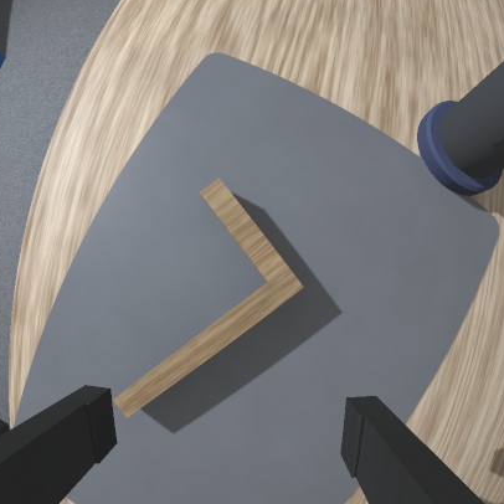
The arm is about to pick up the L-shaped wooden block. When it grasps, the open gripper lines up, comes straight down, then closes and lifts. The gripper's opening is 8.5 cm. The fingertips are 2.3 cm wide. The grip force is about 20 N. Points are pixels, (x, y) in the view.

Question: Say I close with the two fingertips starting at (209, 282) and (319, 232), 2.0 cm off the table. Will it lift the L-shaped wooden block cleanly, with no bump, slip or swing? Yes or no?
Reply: Yes
